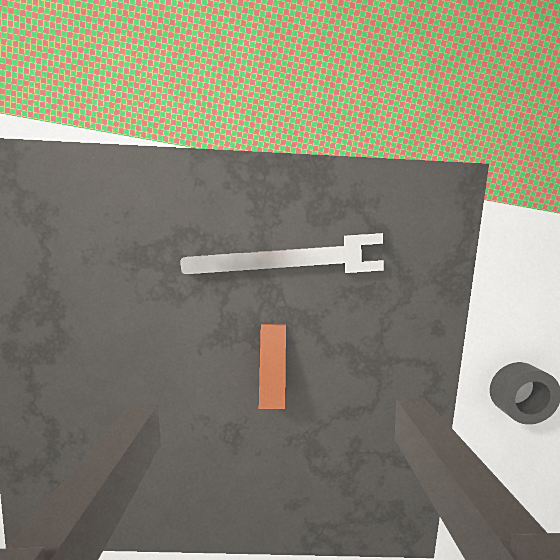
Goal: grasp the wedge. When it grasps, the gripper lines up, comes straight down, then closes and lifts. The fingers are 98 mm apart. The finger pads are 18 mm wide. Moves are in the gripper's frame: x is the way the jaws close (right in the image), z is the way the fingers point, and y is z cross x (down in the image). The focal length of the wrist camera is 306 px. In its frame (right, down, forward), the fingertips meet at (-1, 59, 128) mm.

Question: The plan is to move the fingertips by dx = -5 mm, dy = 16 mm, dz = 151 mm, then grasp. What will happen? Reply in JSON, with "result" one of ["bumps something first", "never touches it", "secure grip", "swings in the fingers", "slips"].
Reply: {"result": "secure grip"}

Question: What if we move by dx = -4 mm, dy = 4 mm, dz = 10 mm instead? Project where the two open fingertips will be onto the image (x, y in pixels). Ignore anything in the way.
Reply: (160, 417) and (377, 412)

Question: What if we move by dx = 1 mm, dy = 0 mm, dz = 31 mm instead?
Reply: (185, 386) and (373, 382)

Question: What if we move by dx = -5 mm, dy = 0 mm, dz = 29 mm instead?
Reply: (171, 388) and (362, 384)

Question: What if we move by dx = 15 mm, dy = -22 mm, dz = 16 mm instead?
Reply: (203, 358) and (415, 353)
